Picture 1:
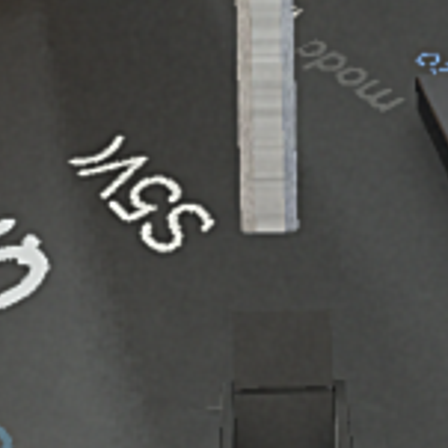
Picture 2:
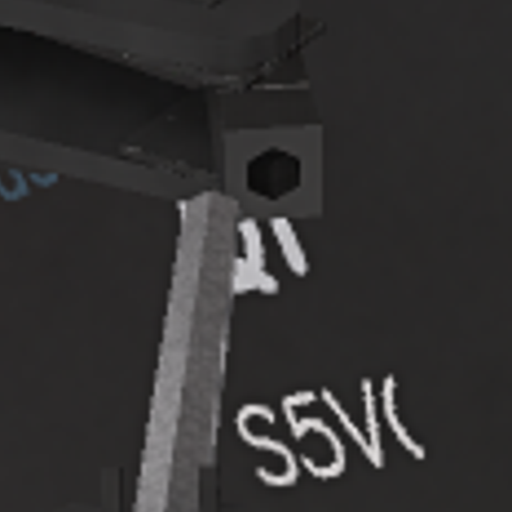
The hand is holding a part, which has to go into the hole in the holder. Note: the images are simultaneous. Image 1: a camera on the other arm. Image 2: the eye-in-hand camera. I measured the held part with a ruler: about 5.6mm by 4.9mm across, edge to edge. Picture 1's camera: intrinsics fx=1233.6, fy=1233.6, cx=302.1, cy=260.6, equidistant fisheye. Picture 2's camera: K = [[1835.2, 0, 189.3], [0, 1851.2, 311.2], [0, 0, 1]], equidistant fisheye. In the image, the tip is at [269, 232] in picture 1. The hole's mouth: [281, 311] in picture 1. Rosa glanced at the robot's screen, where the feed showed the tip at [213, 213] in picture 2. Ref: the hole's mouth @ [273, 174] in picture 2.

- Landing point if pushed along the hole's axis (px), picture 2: [206, 170]
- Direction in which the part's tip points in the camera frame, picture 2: [0.09, -0.58, 0.81]
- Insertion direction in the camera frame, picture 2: [-0.08, -0.57, 0.82]
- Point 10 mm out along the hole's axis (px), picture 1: [278, 216]
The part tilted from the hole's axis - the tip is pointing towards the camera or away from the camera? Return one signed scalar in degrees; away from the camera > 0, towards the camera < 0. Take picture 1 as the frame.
9
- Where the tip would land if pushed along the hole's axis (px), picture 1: [272, 310]
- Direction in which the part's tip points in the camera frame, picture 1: [0.02, 0.99, 0.10]
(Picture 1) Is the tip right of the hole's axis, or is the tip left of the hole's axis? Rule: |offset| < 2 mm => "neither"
neither
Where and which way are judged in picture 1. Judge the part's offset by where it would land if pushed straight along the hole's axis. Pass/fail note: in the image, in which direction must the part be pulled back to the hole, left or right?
Right
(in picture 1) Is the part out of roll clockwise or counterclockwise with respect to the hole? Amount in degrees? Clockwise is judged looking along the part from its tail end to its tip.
Counterclockwise, 2°
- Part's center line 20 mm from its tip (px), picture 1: [265, 32]
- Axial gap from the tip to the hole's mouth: 7.8 mm
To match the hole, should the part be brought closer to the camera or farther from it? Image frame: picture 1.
Farther
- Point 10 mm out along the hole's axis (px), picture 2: [286, 230]
